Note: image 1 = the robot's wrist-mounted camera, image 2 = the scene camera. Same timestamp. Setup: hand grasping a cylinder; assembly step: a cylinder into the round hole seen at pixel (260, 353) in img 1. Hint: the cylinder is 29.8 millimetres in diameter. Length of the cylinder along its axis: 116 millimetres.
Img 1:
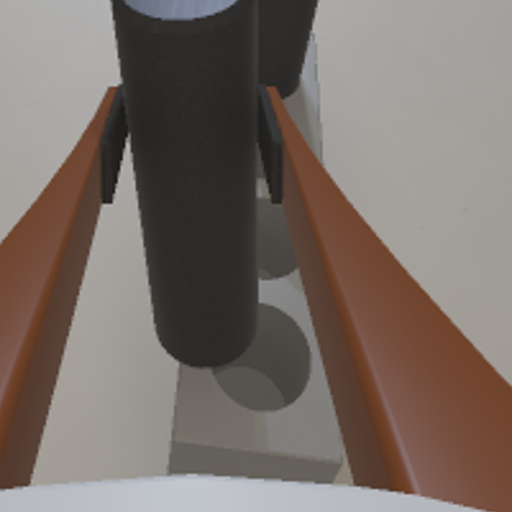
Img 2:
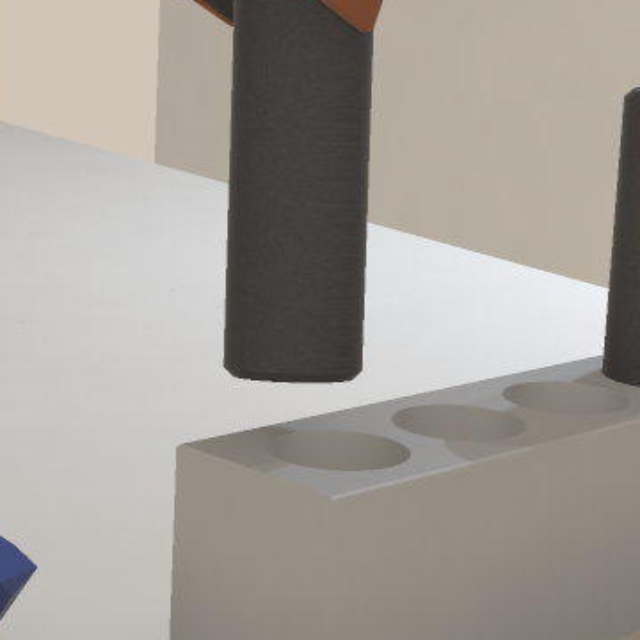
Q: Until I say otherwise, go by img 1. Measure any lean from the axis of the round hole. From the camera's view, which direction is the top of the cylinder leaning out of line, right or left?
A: Left

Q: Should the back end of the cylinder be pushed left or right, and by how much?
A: Right, 8°

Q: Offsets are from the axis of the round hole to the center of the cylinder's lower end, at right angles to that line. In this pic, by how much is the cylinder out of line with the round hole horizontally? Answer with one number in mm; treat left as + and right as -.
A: +17 mm

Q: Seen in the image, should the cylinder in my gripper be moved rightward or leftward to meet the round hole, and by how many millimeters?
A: Rightward, 17 mm

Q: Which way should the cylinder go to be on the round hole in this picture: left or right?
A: right

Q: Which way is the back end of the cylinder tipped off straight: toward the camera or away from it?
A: The back end is tipped away from the camera.
